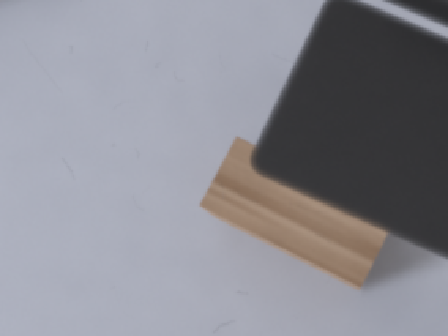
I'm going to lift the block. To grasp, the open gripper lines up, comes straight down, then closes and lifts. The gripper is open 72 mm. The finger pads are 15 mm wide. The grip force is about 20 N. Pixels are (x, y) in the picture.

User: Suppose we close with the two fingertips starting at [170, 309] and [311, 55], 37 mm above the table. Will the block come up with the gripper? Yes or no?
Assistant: No
